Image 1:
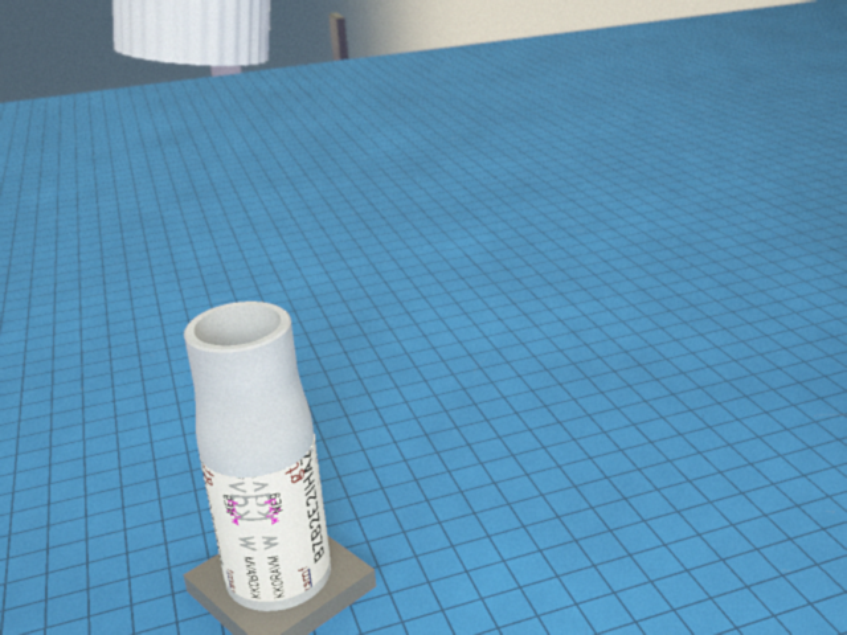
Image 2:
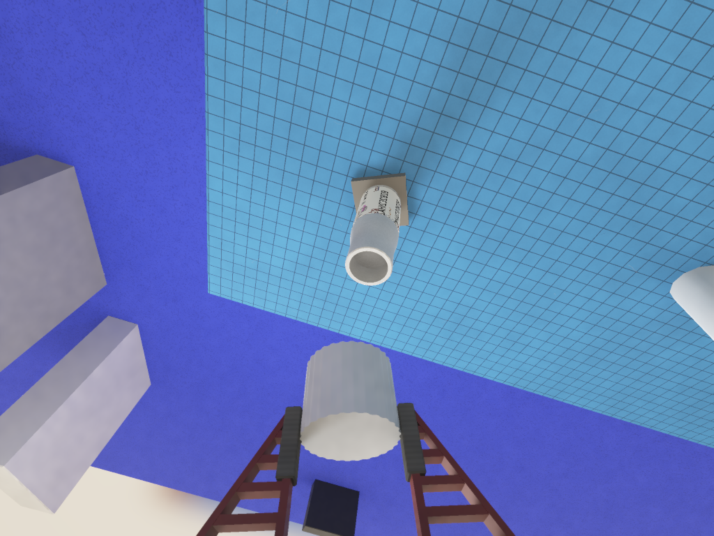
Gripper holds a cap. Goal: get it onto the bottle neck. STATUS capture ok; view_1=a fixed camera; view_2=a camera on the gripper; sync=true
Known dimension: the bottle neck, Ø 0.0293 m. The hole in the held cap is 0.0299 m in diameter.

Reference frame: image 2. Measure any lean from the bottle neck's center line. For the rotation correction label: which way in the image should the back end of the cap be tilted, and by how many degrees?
Left, 10°
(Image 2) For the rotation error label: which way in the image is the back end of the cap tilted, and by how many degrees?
Right, 10°
